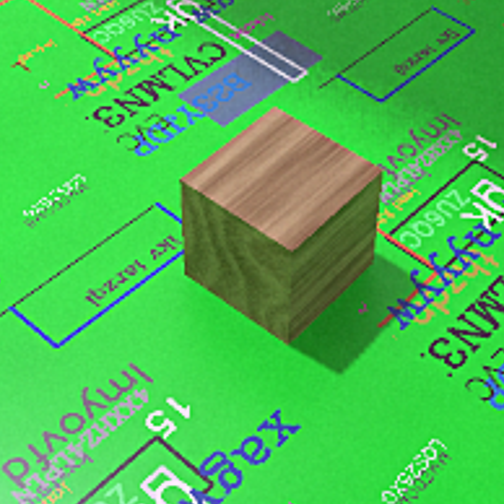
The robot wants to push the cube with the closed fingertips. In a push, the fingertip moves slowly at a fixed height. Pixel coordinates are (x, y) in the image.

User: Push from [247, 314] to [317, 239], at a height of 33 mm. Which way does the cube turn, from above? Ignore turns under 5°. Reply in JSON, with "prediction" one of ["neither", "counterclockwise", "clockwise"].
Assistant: {"prediction": "counterclockwise"}
